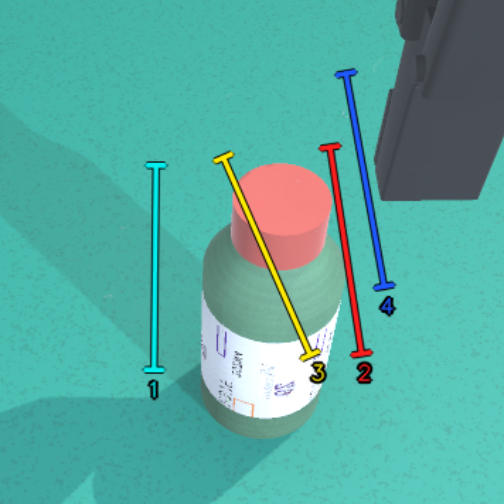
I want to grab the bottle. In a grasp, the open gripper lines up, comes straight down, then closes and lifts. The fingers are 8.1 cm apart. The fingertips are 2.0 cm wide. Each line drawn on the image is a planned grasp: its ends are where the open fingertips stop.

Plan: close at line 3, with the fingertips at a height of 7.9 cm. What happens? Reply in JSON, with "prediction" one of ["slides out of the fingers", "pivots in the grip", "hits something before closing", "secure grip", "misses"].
{"prediction": "secure grip"}
